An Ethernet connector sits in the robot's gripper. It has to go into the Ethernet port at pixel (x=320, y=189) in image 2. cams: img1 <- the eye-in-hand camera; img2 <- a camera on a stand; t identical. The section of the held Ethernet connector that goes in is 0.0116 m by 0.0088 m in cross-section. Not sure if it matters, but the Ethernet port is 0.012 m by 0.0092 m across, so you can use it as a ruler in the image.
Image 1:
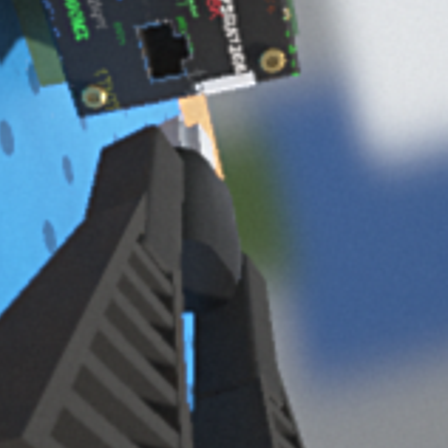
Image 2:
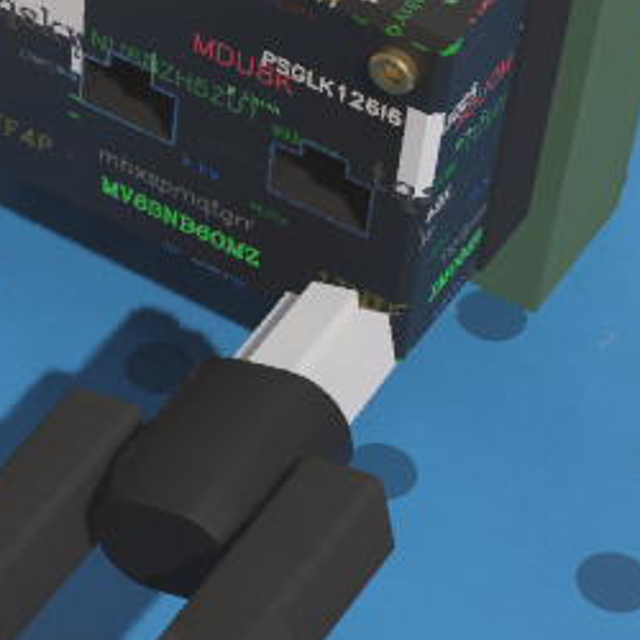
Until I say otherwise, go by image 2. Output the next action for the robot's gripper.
Swing the Ethernet connector's rear end 3.5° to the far side, pivoting on its tip. Turn it 16.1° clockwise, as seen from its rear end. Shift the Ethernet connector 11.1 mm left and 5.6 mm to the far side. Then guide it straight in.
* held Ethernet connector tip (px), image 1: (178, 143)
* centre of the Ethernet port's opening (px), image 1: (161, 51)
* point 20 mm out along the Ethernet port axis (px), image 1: (155, 94)
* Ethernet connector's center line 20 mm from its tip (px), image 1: (183, 207)
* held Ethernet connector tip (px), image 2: (342, 326)
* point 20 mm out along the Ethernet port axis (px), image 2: (223, 300)
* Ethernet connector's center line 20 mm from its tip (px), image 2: (248, 444)
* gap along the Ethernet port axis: 17.0 mm
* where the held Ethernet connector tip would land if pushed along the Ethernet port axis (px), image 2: (423, 229)
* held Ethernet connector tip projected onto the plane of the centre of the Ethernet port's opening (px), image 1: (180, 103)
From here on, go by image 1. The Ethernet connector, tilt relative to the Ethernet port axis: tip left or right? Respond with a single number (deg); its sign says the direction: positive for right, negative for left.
-3.4
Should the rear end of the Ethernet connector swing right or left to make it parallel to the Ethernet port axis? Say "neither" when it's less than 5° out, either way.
neither
